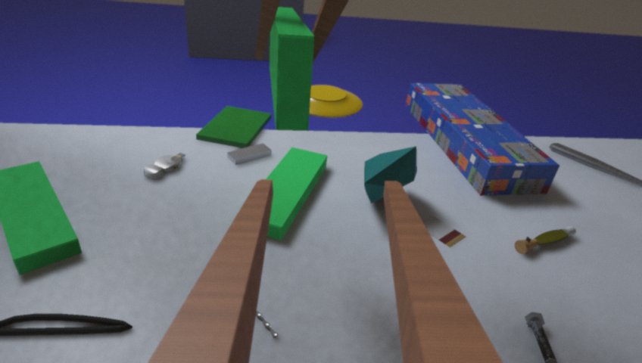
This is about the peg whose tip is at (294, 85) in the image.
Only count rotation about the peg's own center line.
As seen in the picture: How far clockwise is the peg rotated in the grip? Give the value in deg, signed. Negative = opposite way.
-17

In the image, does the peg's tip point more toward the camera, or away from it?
toward

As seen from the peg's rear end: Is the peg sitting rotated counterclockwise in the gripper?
no
